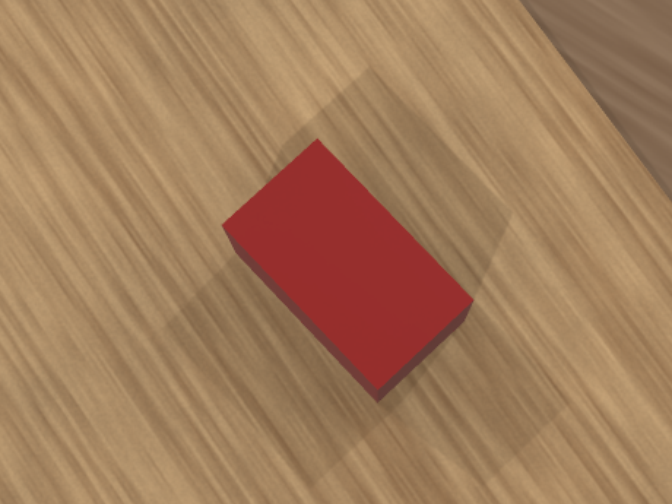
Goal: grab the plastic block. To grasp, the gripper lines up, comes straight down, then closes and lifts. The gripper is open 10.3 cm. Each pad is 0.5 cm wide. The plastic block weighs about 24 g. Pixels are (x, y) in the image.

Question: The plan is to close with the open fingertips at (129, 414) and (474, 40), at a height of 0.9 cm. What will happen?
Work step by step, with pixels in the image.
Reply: Way in: clear.
The fingers overlap it by 1.6 cm from their tips.
Width at the pads: 2.4 cm
Once gripped, the pads press on it about 5° from head-on.
Weight: about 24 g
Center of mass: (348, 275), 1.4 cm horizontally from the middle of where it's gripped
The pads can hold that.
Answer: It's held firmly, and lifts cleanly.
